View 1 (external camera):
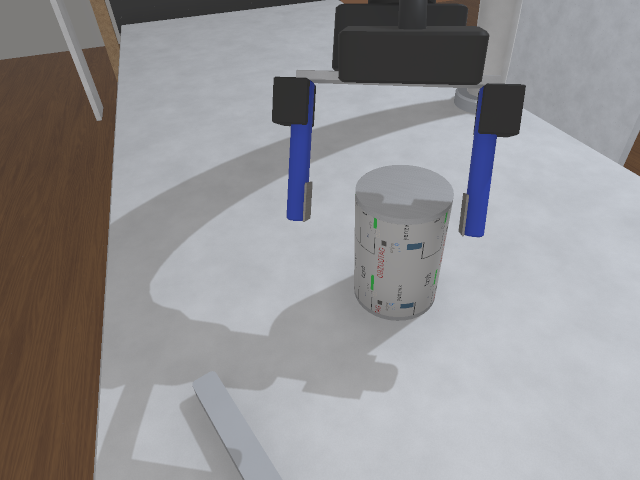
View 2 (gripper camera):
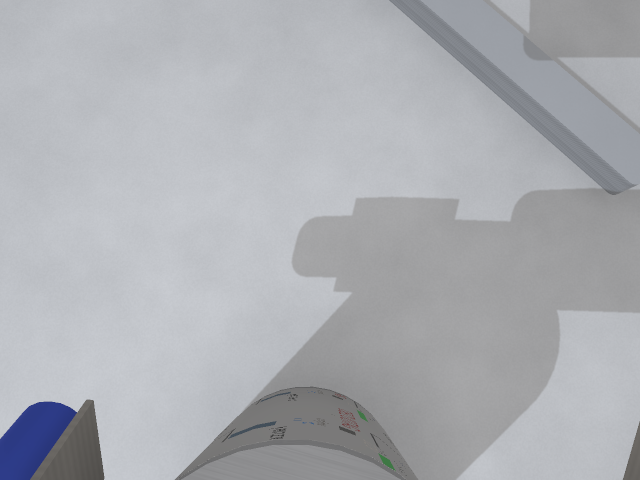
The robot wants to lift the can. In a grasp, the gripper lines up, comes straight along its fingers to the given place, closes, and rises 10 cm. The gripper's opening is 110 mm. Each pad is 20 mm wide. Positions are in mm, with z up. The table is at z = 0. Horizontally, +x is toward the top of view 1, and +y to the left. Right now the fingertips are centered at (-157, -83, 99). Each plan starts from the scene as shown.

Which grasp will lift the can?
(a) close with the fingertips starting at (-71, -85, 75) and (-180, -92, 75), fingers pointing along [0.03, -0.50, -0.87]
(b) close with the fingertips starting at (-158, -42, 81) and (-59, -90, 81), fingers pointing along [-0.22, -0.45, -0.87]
(a)

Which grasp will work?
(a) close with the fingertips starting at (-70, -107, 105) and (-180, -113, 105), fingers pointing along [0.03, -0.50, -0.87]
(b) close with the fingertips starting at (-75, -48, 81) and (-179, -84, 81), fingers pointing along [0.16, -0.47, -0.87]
(a)

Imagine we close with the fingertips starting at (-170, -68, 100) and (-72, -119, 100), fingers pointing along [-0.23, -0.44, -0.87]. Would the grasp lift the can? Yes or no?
Yes

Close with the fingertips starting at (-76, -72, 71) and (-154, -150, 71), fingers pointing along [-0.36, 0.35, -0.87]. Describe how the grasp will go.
It's held firmly, and lifts cleanly.

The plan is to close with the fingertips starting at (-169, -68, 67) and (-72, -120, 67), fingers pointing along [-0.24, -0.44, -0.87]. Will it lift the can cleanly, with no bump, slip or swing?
Yes.

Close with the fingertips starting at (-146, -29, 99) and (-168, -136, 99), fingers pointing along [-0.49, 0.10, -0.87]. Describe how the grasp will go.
It slips out of the fingers as they lift.
